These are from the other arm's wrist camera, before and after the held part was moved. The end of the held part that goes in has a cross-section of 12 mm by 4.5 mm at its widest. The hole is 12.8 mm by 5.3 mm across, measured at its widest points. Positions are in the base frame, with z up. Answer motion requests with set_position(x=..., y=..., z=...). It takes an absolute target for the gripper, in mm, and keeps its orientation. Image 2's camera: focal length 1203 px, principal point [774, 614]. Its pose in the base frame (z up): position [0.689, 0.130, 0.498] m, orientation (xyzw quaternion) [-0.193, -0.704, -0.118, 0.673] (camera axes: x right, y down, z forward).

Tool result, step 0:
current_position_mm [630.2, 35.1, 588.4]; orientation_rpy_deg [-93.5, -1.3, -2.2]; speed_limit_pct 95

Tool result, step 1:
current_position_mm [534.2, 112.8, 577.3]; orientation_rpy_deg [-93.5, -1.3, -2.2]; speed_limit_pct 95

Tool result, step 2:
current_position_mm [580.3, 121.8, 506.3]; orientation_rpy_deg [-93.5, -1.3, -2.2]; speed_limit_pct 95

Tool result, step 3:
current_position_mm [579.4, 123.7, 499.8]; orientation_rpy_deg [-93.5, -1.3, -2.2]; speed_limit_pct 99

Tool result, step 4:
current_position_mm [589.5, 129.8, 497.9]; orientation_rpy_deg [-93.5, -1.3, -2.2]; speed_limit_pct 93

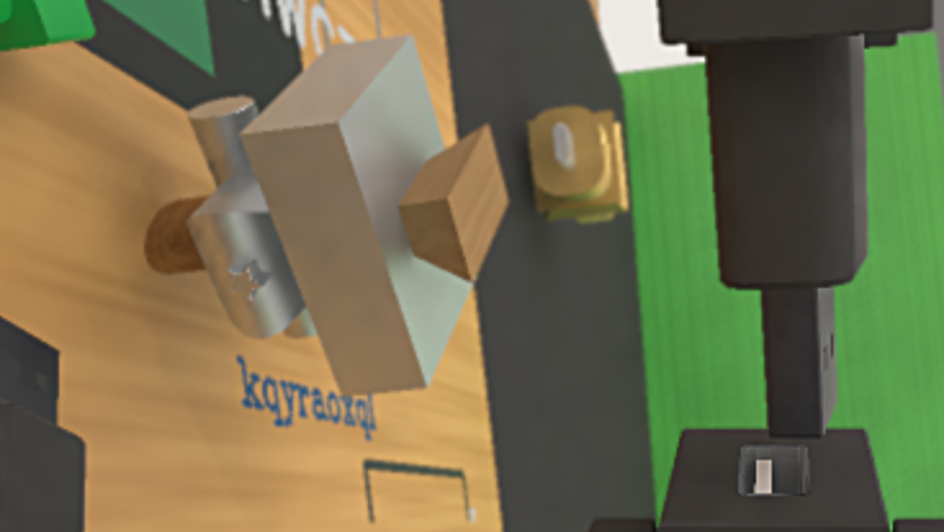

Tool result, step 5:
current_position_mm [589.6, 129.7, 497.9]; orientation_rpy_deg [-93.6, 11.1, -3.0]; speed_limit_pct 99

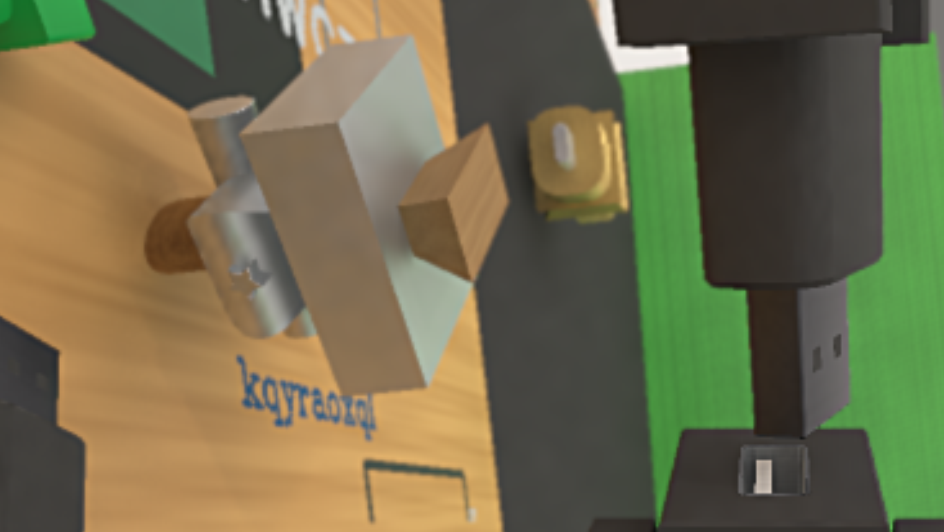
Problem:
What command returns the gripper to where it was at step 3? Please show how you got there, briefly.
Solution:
Now at [589.6, 129.7, 497.9]
Move by [-10.2, -6.0, 1.9]
x: 589.6 - 10.2 = 579.4
y: 129.7 - 6.0 = 123.7
z: 497.9 + 1.9 = 499.8
Answer: set_position(x=579.4, y=123.7, z=499.8)
